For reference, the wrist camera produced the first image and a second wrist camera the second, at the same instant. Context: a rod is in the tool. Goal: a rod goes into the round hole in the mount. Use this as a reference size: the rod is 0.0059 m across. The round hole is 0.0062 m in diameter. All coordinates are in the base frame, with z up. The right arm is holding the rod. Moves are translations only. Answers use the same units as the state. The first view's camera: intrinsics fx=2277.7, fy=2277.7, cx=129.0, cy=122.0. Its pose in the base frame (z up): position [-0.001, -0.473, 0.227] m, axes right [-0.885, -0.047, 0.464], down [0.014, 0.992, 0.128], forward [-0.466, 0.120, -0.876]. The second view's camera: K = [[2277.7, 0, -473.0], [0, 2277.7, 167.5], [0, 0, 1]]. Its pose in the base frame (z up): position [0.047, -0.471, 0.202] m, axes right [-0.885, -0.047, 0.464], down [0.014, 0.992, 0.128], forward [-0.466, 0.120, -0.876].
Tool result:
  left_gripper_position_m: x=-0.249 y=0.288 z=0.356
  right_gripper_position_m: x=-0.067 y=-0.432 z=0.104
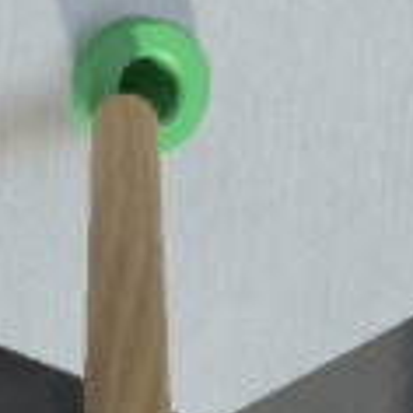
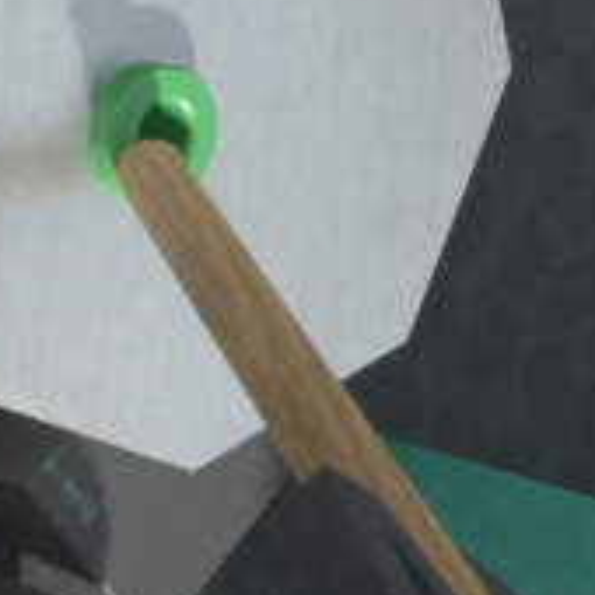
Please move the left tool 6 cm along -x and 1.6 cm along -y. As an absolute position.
x=-0.309 y=0.272 z=0.356
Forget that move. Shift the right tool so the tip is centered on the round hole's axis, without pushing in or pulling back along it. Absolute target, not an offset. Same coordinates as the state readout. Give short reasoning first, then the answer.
Now at x=-0.067 y=-0.432 z=0.104
Move by x=-0.003 y=-0.003 z=0.000
x: -0.067 - 0.003 = -0.070
y: -0.432 - 0.003 = -0.435
z: 0.104 + 0.000 = 0.104
Final answer: x=-0.070 y=-0.435 z=0.104
